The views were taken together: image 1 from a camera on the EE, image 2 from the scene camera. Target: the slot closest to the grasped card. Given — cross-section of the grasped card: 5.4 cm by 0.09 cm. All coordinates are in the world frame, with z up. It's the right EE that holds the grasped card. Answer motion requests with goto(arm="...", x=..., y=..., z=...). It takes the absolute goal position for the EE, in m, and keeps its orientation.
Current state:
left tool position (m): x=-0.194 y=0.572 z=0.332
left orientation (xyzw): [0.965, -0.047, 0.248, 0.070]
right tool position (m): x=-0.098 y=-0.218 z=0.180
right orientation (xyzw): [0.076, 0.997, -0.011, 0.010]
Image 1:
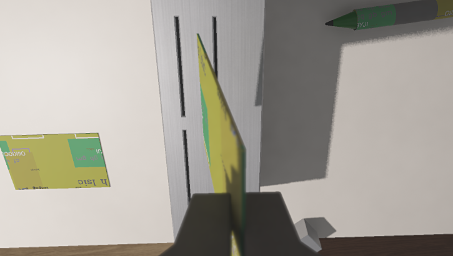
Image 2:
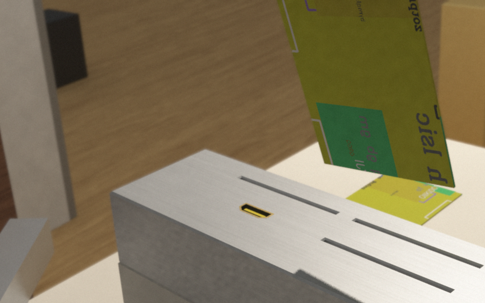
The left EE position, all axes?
x=-0.194 y=0.572 z=0.332
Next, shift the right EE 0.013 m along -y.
goto(arm="right", x=-0.098, y=-0.231, z=0.180)
